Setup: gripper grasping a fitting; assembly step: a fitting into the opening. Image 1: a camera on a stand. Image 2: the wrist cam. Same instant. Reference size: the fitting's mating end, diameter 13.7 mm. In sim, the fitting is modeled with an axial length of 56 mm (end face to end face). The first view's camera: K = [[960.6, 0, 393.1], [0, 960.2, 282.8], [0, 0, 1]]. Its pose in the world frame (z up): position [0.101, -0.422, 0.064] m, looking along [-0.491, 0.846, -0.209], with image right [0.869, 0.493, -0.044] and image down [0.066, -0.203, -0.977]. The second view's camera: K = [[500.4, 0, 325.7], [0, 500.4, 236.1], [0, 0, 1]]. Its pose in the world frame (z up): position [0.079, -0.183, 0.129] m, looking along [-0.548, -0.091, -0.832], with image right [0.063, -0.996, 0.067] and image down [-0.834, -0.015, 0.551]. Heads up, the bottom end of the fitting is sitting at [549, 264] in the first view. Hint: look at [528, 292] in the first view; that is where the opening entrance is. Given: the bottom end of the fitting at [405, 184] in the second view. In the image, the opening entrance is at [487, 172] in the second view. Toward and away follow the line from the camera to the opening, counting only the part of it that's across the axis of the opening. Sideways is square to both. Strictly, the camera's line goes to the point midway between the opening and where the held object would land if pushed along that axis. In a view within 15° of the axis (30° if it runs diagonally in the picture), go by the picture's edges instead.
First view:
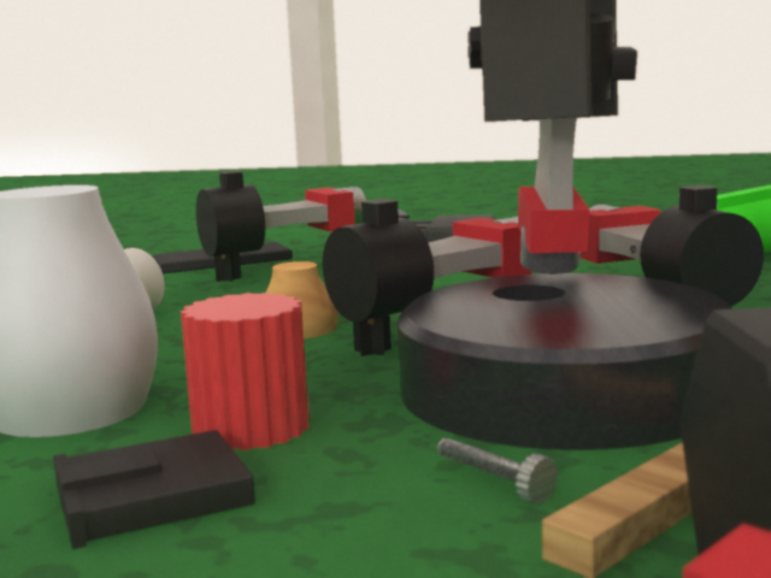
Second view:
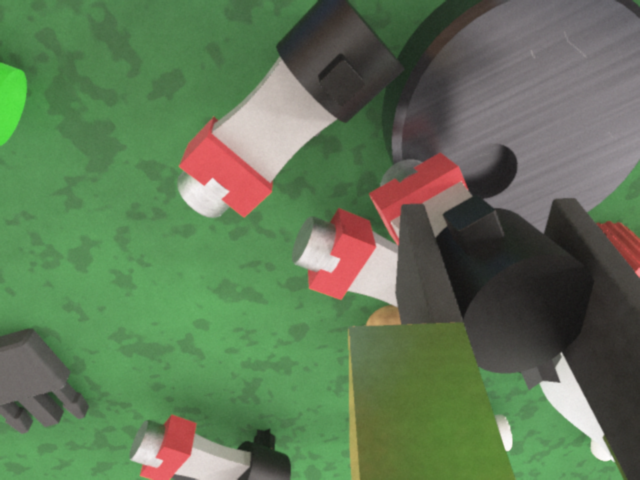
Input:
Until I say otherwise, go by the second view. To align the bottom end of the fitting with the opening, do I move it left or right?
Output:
right
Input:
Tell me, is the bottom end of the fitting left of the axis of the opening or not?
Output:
yes
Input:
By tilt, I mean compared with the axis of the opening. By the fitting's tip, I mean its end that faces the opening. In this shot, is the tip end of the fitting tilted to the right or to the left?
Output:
It's tilted to the left.
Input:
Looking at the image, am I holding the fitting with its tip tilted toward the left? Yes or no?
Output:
Yes
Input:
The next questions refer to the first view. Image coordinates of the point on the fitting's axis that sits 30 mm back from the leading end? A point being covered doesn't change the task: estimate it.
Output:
[556, 137]
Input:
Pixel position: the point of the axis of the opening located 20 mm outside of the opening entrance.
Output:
[527, 199]
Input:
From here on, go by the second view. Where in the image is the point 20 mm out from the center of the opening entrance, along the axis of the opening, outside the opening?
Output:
[517, 212]
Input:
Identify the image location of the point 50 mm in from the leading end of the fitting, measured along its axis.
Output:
[509, 296]
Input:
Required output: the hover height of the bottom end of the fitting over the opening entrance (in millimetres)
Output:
2.0 mm
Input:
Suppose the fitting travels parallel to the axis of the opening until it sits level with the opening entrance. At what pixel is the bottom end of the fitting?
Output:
[403, 181]
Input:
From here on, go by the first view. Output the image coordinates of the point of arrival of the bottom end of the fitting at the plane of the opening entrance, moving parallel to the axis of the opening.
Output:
[549, 272]
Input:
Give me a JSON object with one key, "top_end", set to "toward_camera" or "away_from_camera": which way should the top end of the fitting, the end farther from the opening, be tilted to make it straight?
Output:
{"top_end": "away_from_camera"}
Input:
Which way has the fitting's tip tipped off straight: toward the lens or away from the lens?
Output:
Away from the lens, by 9°.
